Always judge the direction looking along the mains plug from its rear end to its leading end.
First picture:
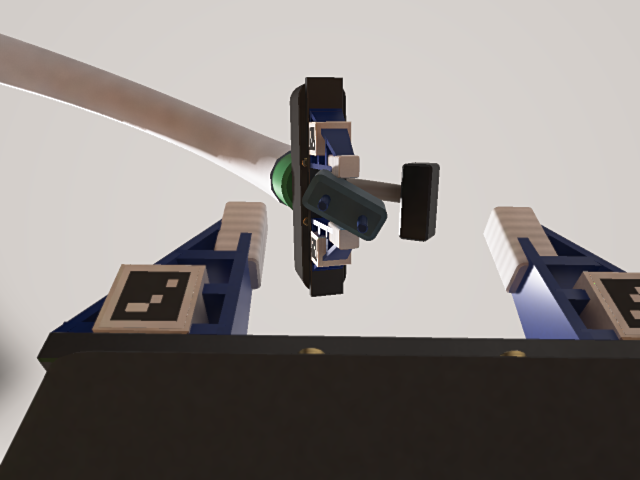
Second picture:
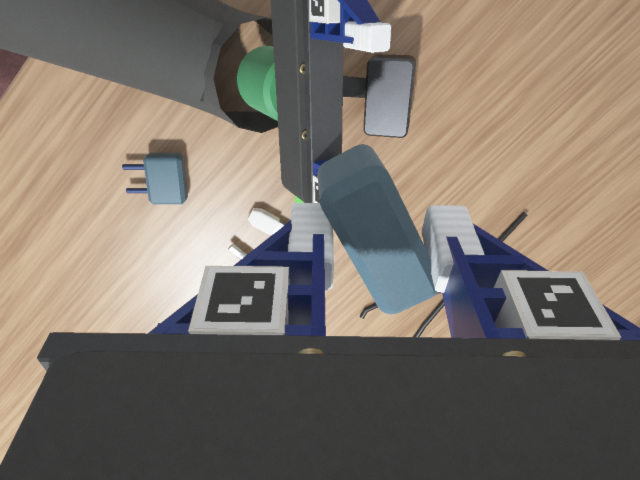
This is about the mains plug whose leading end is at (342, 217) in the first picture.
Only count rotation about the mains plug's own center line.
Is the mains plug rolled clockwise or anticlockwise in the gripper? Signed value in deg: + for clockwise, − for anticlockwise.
-30
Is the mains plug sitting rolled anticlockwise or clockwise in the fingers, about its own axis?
Anticlockwise
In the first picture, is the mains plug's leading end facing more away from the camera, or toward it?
Toward
